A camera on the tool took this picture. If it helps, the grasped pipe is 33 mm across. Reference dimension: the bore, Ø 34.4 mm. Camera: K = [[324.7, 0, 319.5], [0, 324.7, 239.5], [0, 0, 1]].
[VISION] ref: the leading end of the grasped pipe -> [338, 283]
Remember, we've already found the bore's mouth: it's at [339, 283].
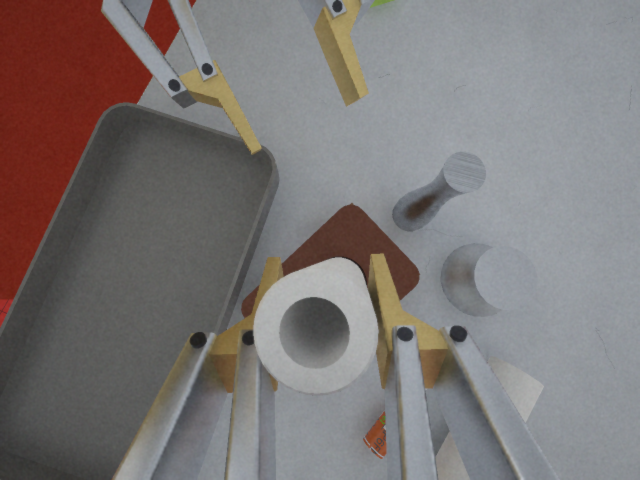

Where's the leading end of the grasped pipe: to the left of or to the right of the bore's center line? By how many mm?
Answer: 0.7 mm left

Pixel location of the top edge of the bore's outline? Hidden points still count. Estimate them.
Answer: [339, 256]

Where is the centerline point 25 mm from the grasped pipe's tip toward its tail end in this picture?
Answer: [335, 288]

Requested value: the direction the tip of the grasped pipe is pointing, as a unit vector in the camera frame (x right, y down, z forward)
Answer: [0.11, 0.03, 0.99]

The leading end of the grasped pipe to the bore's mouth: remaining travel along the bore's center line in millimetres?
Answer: Unclear from nearly end-on: roughly 0 to 16 mm. A look from the side would help.

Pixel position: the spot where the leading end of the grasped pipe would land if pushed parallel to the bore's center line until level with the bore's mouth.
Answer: [338, 283]

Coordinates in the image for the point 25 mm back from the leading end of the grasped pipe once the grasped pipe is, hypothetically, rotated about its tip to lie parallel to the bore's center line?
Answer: [335, 288]
